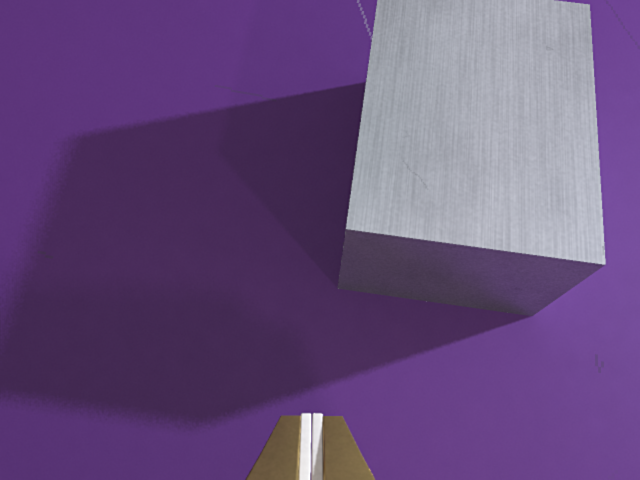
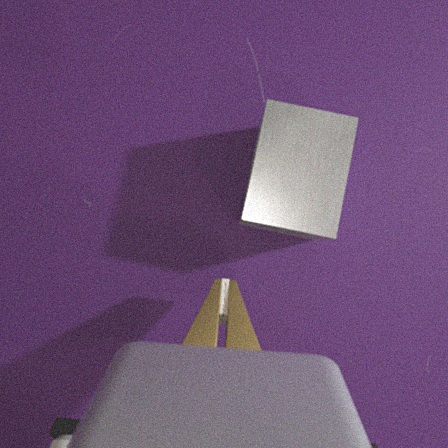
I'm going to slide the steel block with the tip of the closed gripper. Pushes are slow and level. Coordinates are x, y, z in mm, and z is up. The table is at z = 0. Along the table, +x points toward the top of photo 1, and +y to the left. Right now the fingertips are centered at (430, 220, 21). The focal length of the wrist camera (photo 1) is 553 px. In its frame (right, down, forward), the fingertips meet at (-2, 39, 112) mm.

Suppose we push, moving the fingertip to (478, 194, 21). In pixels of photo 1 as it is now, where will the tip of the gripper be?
(425, 220)

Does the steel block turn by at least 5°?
No.

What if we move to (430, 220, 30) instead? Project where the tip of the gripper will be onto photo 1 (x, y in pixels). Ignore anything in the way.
(311, 430)

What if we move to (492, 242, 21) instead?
(226, 168)
